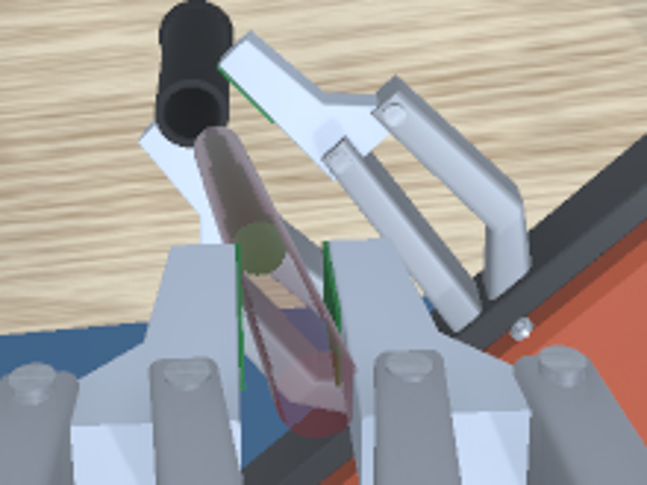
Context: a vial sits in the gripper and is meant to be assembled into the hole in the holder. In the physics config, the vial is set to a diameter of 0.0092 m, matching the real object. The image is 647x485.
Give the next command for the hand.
Tilt the vial's rear end 6 degrees left and 11 degrees away from the camera, pivoting on its tip. Move the vial 5.2 mm left. Then guide it straight in.
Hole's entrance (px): [191, 114]
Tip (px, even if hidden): [217, 148]
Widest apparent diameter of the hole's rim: 55 px
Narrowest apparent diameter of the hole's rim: 50 px
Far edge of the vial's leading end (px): [217, 170]
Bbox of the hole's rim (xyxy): [164, 88, 219, 139]
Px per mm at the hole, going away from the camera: 4.6
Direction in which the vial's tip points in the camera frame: [-0.13, -0.13, 0.98]
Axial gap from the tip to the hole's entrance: 15.7 mm
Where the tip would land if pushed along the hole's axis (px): [217, 114]
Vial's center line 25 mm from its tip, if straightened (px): [217, 215]
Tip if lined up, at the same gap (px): [189, 148]
